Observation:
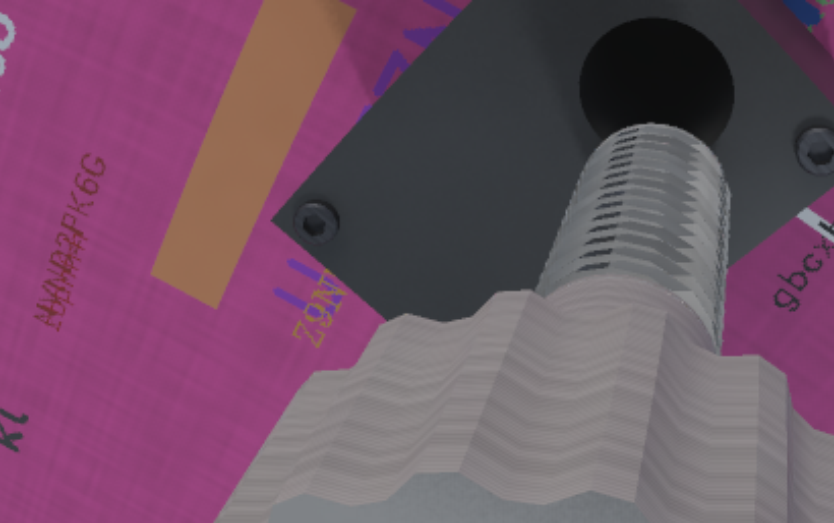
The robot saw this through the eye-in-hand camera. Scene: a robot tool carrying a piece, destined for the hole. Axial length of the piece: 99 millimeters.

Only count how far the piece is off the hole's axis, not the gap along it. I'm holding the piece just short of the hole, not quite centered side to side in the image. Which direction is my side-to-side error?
Rightward.
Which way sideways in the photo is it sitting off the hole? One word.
right
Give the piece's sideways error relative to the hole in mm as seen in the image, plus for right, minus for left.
+1.9 mm
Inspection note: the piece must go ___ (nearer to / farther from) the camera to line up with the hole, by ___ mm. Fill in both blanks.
Nearer to, 11.4 mm
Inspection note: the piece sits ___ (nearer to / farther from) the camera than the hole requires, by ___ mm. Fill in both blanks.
Farther from, 11.4 mm
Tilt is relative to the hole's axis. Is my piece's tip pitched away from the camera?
No.
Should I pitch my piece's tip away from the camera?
Yes.
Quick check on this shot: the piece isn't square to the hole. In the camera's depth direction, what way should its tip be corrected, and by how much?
Away from the camera, 2°
